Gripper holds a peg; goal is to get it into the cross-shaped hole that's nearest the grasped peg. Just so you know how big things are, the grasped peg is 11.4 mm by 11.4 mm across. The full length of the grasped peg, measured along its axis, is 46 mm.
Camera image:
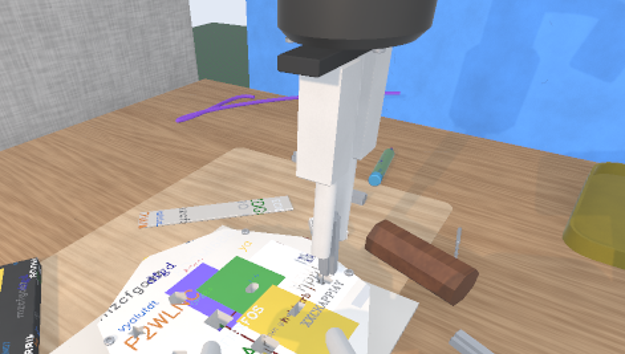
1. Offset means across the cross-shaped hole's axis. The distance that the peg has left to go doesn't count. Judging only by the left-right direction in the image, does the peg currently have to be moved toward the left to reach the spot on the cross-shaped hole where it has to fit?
Yes
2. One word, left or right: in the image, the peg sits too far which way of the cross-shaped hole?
right
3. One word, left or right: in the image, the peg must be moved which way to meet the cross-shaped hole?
left
